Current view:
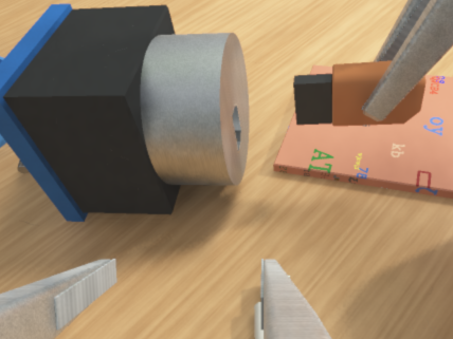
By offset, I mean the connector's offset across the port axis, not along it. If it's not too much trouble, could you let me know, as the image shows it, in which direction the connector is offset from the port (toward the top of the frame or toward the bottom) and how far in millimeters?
Toward the top of the frame, 12 mm
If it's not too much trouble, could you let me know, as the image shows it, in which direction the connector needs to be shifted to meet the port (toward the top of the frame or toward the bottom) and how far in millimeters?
Toward the bottom of the frame, 12 mm
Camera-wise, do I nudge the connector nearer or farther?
farther
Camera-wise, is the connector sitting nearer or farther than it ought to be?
nearer
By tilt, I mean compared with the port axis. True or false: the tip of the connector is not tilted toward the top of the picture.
True
